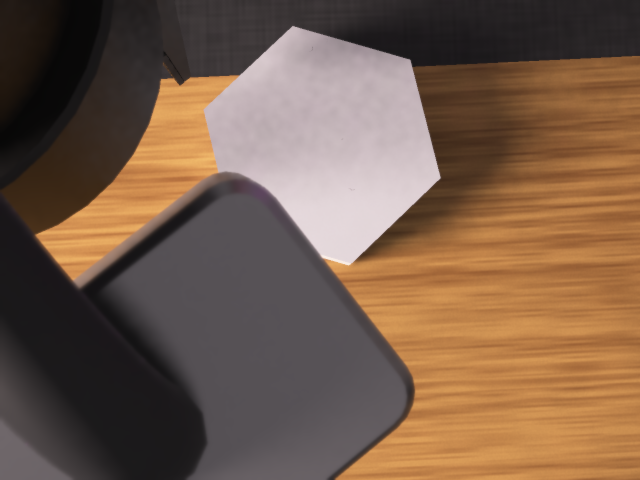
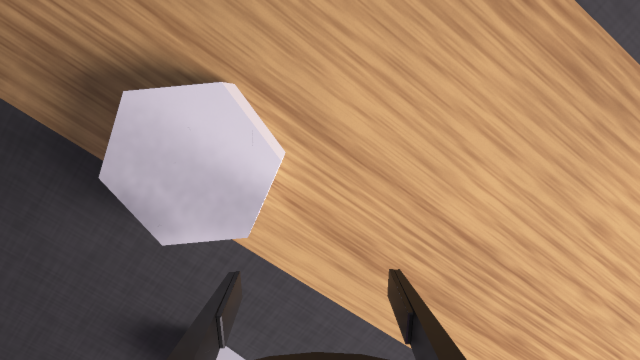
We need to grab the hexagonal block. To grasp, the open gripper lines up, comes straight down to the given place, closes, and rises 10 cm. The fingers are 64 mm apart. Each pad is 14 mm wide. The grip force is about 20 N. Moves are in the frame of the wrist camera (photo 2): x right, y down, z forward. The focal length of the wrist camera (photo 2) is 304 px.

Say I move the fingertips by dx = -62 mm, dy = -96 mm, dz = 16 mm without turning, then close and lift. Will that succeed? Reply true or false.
false

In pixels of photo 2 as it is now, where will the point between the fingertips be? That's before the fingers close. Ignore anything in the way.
(189, 77)

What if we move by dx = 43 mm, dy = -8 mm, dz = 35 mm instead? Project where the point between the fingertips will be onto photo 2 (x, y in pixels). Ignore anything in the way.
(392, 247)

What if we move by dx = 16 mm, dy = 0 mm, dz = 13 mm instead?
(348, 274)
